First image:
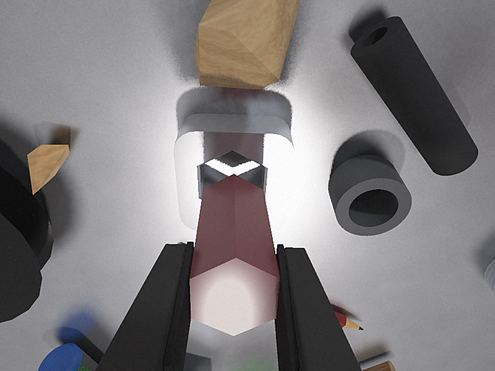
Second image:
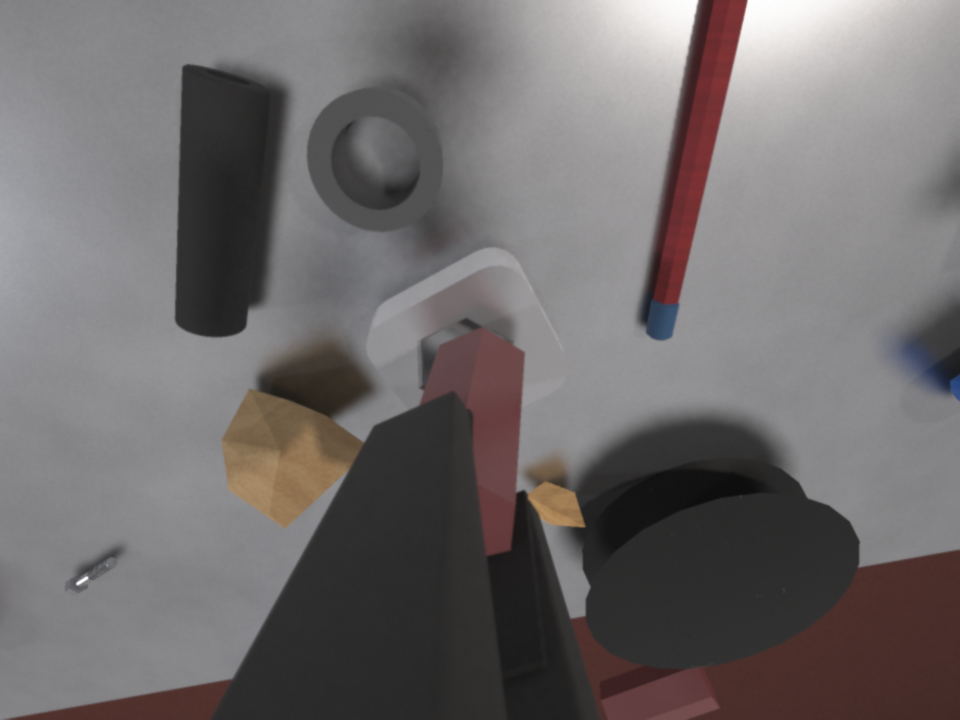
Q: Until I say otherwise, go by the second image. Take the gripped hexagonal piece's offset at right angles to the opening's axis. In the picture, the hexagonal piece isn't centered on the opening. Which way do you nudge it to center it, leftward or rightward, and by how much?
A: Leftward, 4 mm
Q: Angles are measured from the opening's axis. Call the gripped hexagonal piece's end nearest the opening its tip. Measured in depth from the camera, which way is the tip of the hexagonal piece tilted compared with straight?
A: Toward the camera
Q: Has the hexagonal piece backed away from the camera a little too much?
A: No
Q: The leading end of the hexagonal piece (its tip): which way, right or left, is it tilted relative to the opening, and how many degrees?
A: Right, 10°
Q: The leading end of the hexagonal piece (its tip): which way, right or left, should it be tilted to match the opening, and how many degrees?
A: Left, 10°
